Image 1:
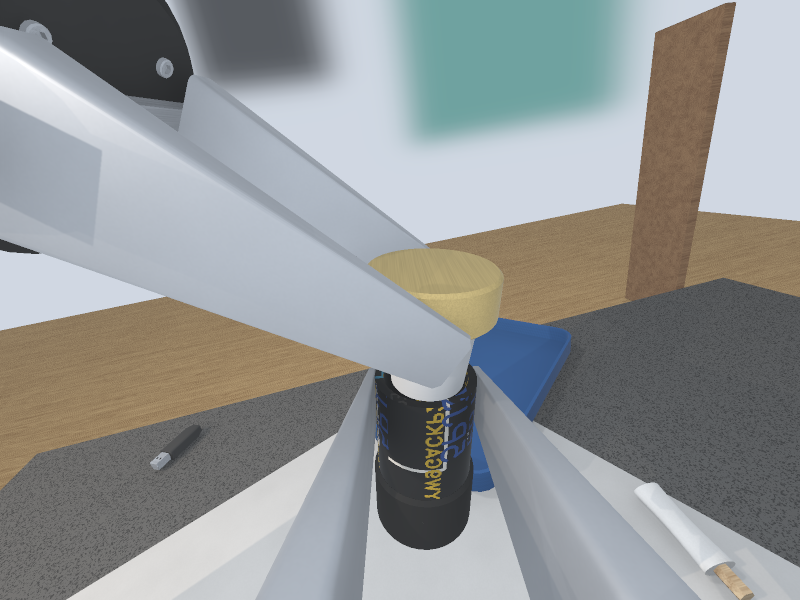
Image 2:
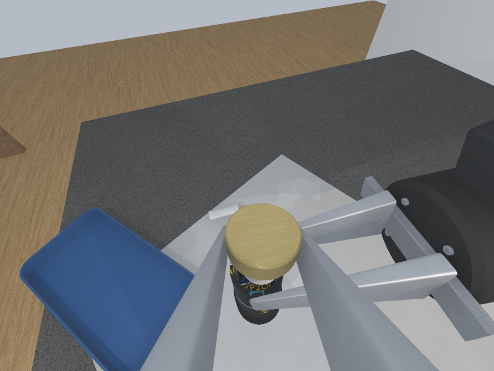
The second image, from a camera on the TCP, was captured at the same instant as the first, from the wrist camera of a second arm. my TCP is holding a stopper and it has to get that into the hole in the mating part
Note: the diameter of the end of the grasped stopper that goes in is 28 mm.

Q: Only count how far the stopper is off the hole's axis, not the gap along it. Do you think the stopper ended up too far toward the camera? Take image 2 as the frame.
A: No
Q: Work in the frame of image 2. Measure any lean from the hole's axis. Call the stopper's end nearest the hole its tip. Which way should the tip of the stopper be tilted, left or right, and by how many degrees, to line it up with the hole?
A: Right, 3 degrees
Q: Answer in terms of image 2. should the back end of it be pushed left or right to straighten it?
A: left
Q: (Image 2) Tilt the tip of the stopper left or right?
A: Right
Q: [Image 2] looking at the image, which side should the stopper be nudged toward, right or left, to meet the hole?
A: left
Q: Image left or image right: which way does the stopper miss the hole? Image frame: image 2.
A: Image right
